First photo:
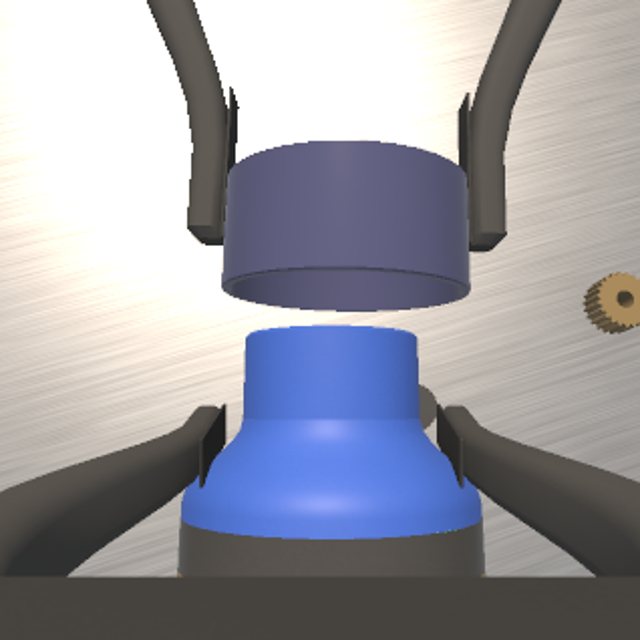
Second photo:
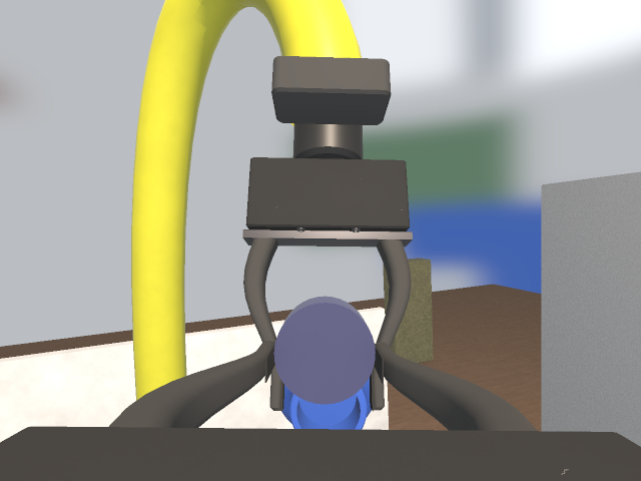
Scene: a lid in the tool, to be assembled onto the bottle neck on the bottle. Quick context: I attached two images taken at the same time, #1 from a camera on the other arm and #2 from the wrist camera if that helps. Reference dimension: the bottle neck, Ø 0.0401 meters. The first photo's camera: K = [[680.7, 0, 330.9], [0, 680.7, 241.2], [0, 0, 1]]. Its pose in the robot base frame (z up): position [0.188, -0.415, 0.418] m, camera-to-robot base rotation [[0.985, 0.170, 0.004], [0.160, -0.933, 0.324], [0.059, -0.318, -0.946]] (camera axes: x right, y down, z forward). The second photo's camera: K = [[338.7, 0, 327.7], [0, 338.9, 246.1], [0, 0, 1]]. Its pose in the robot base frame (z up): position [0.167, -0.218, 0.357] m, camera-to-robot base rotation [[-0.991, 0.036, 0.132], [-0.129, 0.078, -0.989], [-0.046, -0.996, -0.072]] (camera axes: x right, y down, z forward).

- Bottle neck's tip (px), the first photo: (331, 335)
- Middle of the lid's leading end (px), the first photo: (345, 293)
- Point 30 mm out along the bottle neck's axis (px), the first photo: (331, 212)
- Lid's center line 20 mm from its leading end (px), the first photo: (346, 190)
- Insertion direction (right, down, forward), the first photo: [0.00, 0.97, -0.25]
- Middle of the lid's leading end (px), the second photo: (324, 340)
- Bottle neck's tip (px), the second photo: (328, 411)
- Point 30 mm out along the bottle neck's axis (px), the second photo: (331, 445)
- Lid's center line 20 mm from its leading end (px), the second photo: (324, 352)
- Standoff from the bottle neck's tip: 3 mm
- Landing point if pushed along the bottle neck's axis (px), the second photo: (324, 338)
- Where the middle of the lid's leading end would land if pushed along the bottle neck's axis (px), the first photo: (345, 312)

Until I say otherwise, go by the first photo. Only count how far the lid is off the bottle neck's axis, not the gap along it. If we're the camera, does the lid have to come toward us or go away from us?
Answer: away from us

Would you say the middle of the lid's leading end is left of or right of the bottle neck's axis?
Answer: Right

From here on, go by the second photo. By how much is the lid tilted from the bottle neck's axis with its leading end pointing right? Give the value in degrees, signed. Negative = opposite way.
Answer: +1.1

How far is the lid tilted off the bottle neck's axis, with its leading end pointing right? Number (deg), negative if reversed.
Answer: +1.1
